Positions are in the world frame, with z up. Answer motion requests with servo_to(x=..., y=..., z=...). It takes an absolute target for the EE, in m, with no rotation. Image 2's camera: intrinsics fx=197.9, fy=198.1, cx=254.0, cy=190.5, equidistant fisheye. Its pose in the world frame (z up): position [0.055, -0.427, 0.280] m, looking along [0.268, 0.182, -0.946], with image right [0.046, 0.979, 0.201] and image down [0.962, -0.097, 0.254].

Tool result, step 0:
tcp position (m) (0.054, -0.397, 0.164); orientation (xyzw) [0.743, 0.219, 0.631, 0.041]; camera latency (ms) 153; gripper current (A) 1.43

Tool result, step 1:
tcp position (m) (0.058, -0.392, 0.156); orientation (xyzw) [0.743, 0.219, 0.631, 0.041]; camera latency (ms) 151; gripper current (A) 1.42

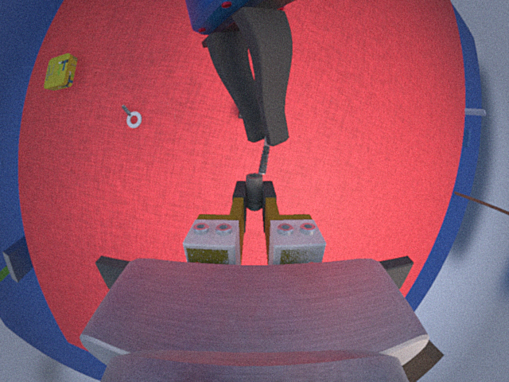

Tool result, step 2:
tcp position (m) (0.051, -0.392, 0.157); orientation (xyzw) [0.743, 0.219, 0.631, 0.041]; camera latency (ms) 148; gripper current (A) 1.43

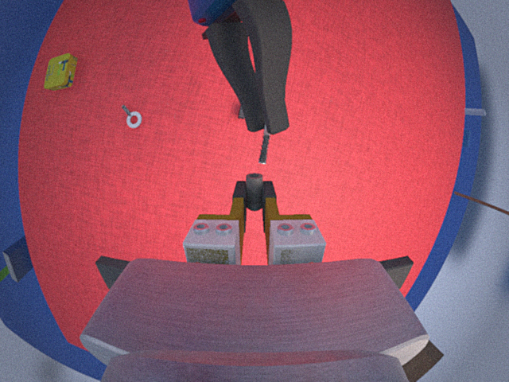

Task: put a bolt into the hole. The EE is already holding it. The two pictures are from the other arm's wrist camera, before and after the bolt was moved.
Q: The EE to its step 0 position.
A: servo_to(x=0.054, y=-0.397, z=0.164)
